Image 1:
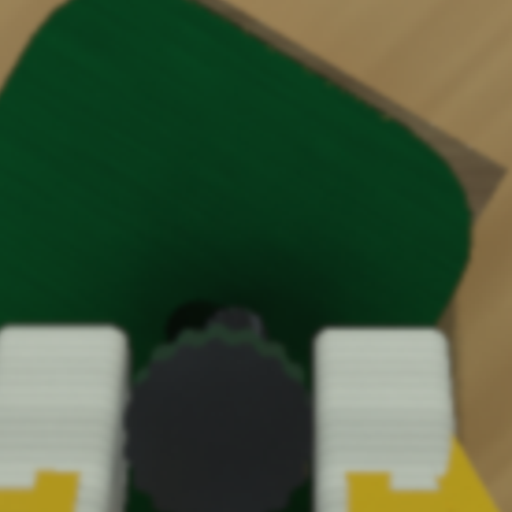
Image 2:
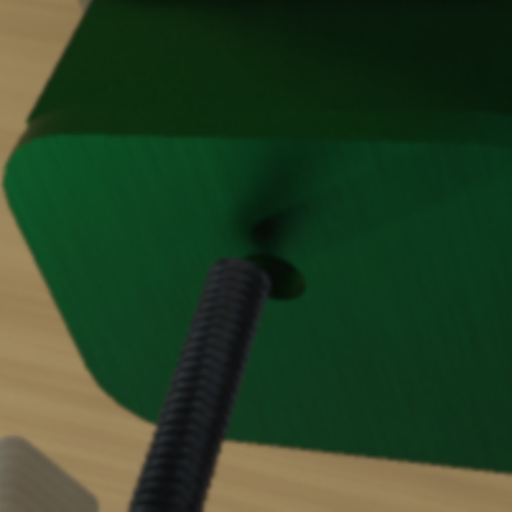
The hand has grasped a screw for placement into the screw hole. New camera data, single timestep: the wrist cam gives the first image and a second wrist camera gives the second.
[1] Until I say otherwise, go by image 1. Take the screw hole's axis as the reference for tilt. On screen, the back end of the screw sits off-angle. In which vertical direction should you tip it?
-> Up
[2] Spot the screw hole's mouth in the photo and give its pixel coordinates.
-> (199, 335)
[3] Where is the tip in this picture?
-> (234, 339)
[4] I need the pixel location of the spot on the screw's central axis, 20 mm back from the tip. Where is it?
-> (227, 383)
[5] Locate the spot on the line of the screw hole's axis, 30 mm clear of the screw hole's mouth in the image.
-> (183, 389)
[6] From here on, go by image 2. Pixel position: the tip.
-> (240, 277)
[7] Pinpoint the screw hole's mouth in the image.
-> (271, 277)
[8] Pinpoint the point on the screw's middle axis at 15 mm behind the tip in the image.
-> (197, 411)
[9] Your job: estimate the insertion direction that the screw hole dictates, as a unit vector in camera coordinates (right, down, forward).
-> [0.34, -0.59, 0.73]
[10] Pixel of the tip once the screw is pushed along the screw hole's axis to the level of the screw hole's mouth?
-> (247, 255)
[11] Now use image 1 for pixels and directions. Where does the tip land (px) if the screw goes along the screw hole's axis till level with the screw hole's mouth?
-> (235, 335)
